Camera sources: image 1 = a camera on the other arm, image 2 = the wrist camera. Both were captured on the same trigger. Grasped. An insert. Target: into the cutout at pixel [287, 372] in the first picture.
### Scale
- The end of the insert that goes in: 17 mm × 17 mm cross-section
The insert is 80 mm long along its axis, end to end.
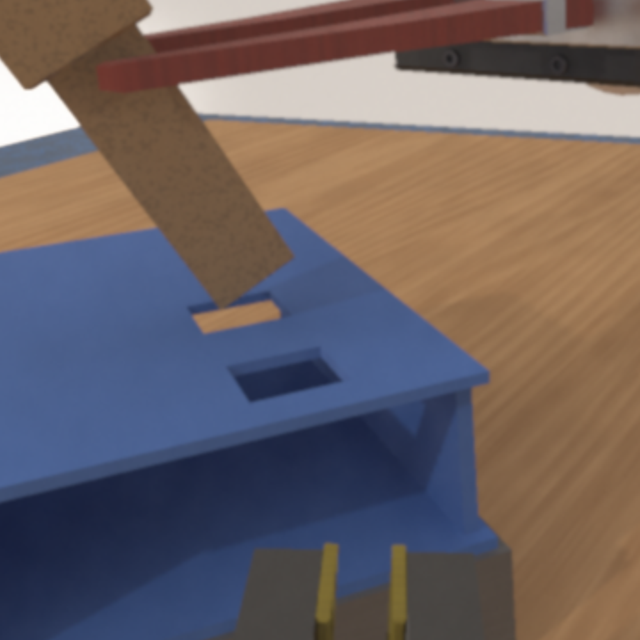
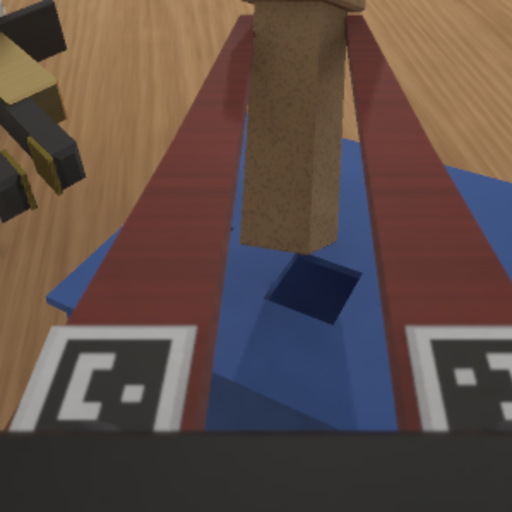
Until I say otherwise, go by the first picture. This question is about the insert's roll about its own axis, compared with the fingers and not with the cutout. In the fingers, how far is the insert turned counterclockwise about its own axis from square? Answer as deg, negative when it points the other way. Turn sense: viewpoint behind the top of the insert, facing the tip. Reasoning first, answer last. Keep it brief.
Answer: Across its tip, its midline runs from [210, 291] to [279, 242]
Square in the fingers, that would run from [218, 296] to [270, 238]
So it's rolled about 24° clockwise
Answer: -24
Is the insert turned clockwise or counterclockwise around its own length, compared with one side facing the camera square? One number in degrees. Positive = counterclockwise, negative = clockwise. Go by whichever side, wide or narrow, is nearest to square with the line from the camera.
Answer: 1
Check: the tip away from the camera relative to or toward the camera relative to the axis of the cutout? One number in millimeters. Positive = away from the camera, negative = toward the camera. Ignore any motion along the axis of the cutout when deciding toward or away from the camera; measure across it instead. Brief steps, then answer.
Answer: The first picture: tip at [245, 266], cutout at [287, 372]
The second picture: tip at [289, 243], cutout at [187, 238]
Let g be the gap along the axis, d the offset away from the first picture's camera, and s the offset to the right in the first picture
s ≈ -5.6 mm
In the first picture it looks 21.4 mm out along the axis: 0.92 g + 0.39 d + 0.01 s = 21.4
In the second picture it looks -4.1 mm out along the axis: 0.77 g - 0.5 d - 0.41 s = -4.1
Solving: g = 10.8 mm, d = 29.5 mm
Answer: 29.5
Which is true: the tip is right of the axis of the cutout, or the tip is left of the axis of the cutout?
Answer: left
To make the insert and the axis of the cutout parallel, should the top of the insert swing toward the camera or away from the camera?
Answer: away
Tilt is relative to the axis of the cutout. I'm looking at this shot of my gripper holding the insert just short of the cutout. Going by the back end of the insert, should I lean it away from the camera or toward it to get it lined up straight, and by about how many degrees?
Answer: Away from the camera, 17°
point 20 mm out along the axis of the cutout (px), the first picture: [276, 263]
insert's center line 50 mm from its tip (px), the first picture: [96, 61]
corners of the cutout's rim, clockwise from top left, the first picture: [225, 366], [320, 346], [351, 379], [249, 402]
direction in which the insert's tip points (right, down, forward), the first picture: [0.38, 0.73, 0.56]
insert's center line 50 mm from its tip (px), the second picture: [301, 28]
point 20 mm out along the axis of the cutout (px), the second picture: [182, 173]
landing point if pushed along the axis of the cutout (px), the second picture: [289, 280]
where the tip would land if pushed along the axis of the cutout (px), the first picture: [250, 318]
